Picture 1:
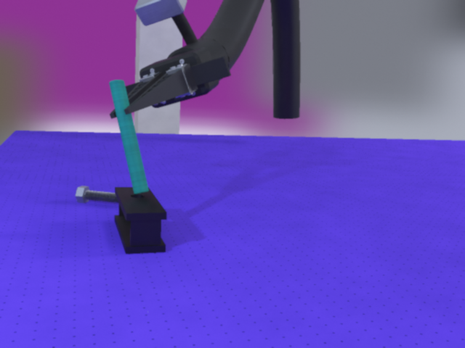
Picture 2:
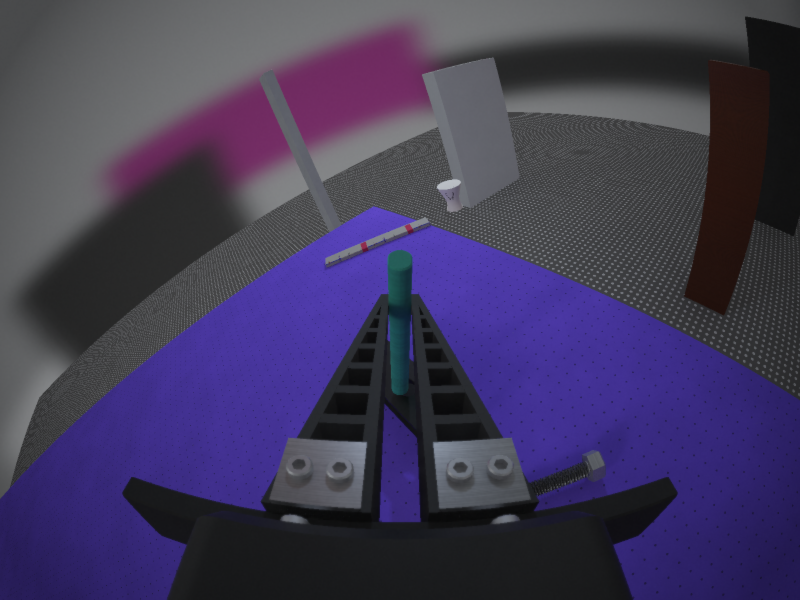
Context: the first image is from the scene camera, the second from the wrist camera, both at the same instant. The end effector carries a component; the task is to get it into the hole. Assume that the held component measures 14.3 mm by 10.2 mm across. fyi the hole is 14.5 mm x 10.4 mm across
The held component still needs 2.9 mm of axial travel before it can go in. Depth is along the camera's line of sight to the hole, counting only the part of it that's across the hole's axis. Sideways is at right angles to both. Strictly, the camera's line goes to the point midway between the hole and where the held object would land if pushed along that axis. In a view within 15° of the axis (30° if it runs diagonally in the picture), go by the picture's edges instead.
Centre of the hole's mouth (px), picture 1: (137, 195)
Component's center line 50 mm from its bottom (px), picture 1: (128, 133)

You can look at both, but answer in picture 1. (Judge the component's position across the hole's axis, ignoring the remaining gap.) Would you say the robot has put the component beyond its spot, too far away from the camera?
No
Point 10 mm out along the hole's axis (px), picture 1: (137, 184)

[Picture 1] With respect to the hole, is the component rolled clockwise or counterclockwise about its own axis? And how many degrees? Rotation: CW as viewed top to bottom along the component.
Clockwise, 37 deg

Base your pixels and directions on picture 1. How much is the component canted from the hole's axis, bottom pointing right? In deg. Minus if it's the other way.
+14

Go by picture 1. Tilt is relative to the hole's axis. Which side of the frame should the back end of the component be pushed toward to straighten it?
Right
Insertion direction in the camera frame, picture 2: [0.31, 0.74, 0.60]
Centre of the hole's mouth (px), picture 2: (407, 387)
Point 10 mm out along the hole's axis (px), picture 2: (402, 377)

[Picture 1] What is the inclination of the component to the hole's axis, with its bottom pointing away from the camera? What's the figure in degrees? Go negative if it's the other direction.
-12

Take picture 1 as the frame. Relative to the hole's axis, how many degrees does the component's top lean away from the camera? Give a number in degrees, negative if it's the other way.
+12
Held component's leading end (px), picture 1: (141, 192)
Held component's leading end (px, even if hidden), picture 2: (399, 385)
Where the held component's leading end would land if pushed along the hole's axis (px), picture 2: (401, 388)
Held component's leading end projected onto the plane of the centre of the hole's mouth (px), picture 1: (141, 196)
